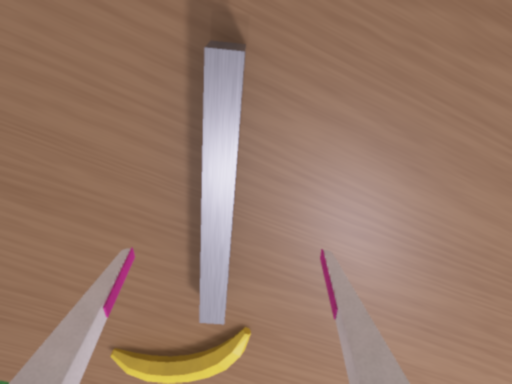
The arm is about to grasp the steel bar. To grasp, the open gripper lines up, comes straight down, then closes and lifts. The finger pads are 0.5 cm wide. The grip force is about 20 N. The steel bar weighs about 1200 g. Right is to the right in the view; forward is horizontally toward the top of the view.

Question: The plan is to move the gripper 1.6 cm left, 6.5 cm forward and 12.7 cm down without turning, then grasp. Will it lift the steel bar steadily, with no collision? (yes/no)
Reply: no
